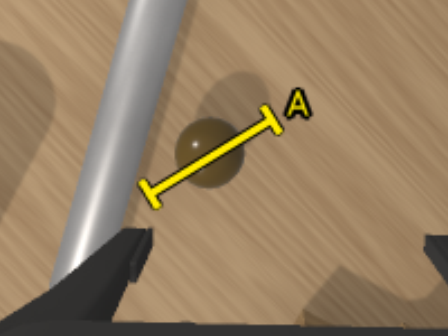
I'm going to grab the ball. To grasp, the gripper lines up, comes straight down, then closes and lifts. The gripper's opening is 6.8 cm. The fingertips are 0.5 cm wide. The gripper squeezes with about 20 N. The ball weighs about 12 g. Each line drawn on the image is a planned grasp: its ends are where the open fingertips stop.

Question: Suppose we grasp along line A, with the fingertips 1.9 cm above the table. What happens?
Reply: It's held firmly, and lifts cleanly.
